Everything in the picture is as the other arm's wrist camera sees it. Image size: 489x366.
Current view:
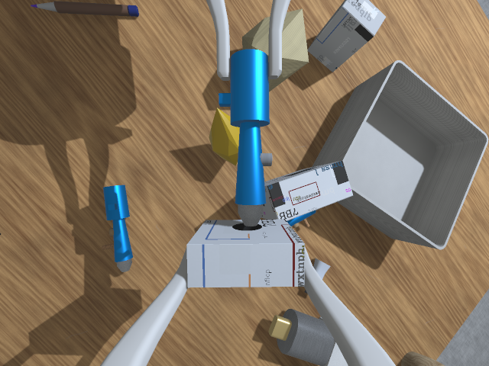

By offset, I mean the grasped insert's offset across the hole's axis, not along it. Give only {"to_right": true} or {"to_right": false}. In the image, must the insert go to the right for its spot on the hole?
{"to_right": false}
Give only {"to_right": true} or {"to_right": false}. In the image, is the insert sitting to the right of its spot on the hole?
{"to_right": true}
